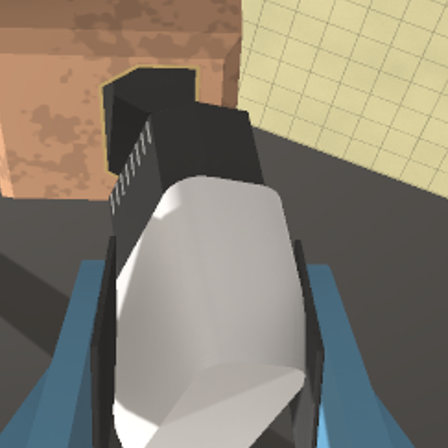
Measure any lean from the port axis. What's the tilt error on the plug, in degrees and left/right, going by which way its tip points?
9° left

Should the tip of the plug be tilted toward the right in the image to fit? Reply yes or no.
yes

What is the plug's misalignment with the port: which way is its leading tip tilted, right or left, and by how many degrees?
Left, 9 degrees

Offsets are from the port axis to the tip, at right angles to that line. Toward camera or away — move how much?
3 mm away from the camera.

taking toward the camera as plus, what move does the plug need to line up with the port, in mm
-3 mm

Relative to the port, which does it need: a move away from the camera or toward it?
away

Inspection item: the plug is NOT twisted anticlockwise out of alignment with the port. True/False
True

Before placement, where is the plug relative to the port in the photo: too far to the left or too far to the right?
It's too far to the right.
